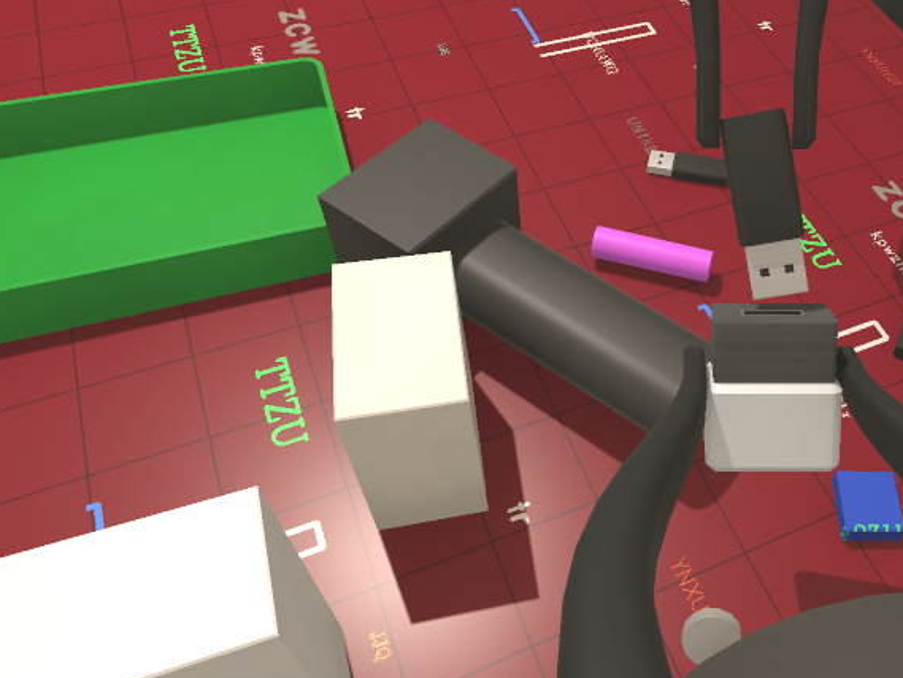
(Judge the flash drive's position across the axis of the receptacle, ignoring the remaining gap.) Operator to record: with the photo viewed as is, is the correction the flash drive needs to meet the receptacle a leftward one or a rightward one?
Leftward

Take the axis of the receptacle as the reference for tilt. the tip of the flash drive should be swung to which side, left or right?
left

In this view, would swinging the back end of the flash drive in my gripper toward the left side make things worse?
Yes

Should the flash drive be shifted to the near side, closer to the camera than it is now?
Yes
